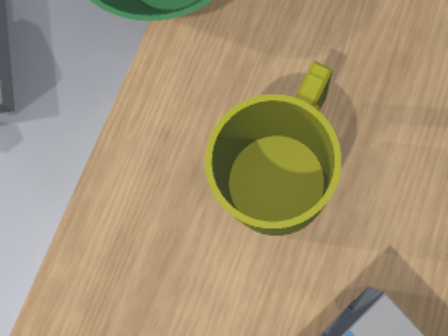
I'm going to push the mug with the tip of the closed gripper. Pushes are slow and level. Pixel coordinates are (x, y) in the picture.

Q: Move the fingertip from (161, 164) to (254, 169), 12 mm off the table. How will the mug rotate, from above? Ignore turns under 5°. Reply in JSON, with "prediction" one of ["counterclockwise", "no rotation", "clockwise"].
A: {"prediction": "no rotation"}
